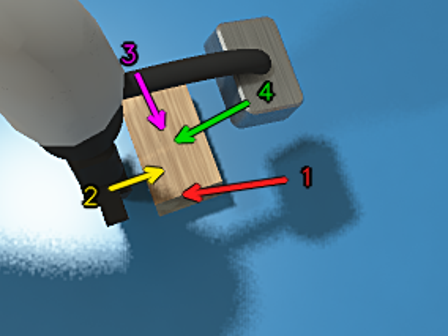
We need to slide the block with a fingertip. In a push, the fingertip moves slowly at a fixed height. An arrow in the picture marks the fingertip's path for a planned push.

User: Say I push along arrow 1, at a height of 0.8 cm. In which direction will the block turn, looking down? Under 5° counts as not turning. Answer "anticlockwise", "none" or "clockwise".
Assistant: clockwise
